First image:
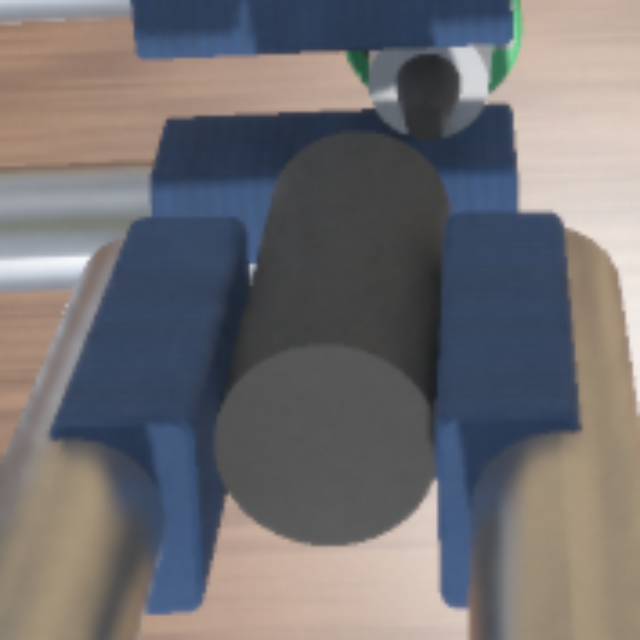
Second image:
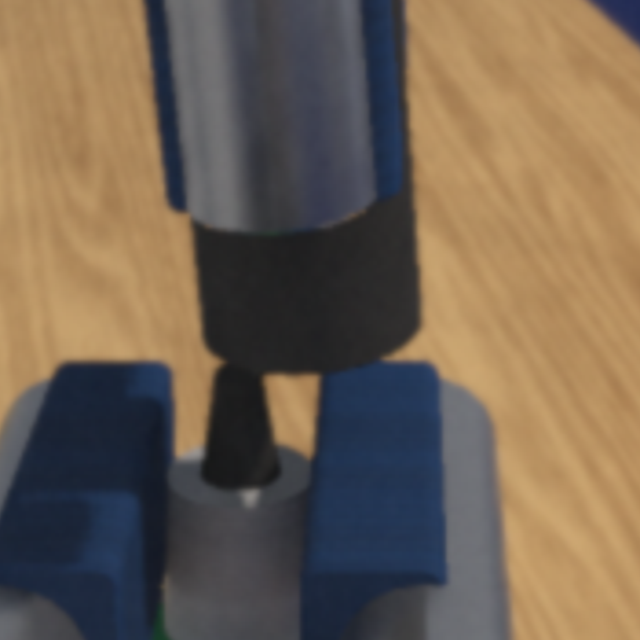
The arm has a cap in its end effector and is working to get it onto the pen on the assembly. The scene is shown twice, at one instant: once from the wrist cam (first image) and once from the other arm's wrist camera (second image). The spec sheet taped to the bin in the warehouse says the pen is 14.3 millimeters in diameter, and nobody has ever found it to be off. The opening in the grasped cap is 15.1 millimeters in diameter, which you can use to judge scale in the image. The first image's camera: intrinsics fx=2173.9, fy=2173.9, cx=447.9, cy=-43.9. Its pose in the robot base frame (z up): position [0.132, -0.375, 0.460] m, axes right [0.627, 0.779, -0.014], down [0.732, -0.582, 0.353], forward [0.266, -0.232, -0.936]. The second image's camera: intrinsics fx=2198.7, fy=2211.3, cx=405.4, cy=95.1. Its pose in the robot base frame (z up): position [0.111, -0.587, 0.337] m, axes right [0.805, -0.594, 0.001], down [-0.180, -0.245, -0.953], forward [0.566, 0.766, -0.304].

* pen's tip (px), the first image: (426, 122)
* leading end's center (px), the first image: (360, 214)
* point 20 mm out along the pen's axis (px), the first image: (421, 212)
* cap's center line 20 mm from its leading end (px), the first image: (347, 302)
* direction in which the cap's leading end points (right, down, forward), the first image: [0.02, -0.29, 0.96]
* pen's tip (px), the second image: (238, 371)
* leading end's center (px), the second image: (312, 329)
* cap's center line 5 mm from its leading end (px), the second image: (308, 273)
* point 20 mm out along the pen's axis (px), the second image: (232, 151)
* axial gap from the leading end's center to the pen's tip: 6.9 mm
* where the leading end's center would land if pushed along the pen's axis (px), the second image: (313, 406)
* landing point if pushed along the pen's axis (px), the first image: (363, 183)

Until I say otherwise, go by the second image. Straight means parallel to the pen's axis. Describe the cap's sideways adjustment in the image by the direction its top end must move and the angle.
Right, 3.7°

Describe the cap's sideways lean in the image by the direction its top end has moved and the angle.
Left, 3.7°

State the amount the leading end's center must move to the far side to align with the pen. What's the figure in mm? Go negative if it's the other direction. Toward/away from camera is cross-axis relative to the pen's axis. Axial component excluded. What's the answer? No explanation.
7.2

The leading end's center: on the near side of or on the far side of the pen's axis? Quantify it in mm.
7.2 mm to the near side

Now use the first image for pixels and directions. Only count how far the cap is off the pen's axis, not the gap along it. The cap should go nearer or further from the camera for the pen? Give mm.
Nearer, 7.6 mm.

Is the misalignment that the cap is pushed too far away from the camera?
Yes

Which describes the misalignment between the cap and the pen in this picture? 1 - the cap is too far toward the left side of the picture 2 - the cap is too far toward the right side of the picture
1

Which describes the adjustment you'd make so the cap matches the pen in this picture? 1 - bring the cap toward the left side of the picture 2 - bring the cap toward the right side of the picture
2
